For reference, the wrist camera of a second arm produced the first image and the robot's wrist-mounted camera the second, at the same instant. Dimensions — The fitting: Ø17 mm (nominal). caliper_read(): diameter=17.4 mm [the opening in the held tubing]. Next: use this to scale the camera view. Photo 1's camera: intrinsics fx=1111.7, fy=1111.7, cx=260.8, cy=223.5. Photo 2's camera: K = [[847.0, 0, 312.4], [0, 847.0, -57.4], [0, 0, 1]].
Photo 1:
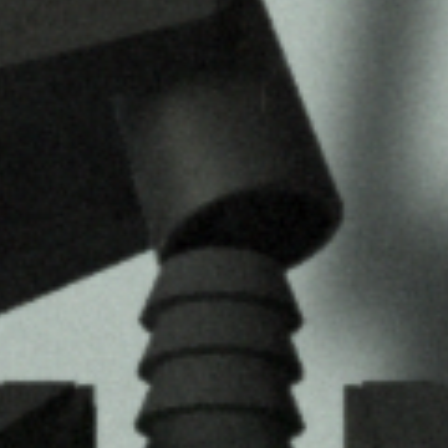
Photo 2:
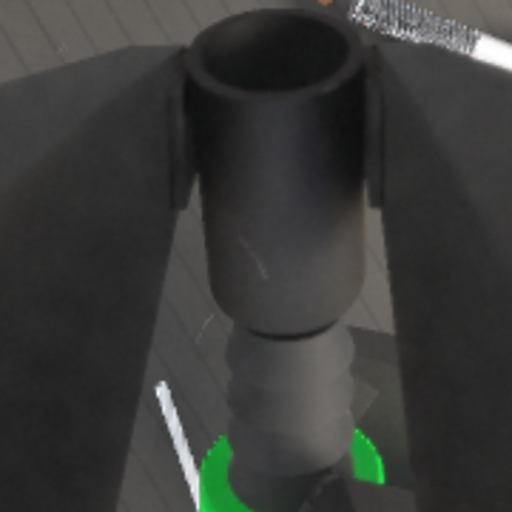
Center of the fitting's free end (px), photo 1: (222, 274)
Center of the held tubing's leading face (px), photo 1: (252, 240)
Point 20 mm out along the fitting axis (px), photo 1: (225, 111)
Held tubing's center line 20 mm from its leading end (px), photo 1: (204, 95)
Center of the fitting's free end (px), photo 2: (288, 311)
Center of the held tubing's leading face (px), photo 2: (287, 271)
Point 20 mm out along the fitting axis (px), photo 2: (286, 163)
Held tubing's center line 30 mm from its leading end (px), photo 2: (276, 81)
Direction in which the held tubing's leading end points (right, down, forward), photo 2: [0.03, 0.91, 0.41]
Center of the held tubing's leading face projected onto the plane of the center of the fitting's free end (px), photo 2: (287, 298)
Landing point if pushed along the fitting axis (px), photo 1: (252, 272)
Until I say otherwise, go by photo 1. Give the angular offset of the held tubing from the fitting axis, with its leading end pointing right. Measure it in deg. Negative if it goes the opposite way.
+16.2
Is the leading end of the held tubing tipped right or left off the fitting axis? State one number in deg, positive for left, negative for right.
-16.2
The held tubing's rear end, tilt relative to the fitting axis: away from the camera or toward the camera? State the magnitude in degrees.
Away, 5.3°
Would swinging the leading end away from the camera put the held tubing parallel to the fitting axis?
Yes
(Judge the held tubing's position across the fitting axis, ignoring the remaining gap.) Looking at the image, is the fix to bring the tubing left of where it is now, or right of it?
The fix is to bring it left.
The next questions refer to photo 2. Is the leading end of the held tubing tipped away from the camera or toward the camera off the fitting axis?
Away
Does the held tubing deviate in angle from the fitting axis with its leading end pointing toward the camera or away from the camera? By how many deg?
Away, 16.9°
